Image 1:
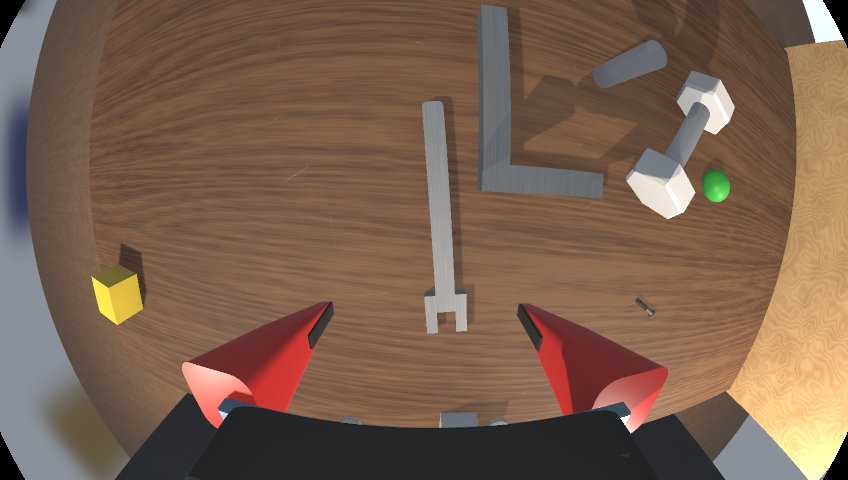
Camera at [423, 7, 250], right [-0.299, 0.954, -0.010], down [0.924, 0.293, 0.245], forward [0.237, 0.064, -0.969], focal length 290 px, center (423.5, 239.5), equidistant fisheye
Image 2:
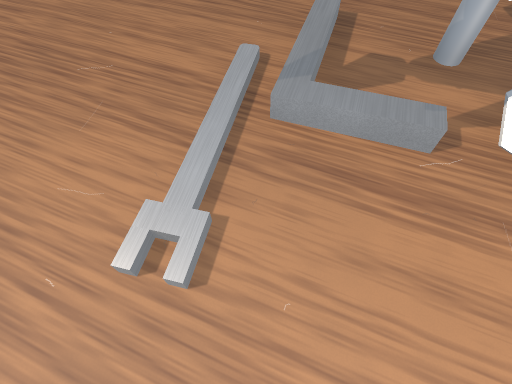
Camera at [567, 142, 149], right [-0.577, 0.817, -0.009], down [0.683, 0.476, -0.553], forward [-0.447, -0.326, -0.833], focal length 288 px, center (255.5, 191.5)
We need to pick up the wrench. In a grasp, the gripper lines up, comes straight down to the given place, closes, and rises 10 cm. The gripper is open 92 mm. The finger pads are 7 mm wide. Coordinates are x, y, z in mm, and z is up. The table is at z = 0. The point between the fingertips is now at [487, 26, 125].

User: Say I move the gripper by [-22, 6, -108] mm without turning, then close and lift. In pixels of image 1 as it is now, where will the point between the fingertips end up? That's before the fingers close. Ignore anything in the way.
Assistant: [441, 227]

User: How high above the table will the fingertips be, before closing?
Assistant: 18 mm

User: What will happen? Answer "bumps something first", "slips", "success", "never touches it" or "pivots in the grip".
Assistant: never touches it

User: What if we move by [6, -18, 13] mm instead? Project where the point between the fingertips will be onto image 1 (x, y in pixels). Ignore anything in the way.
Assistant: [382, 325]

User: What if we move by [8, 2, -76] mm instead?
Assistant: [425, 272]
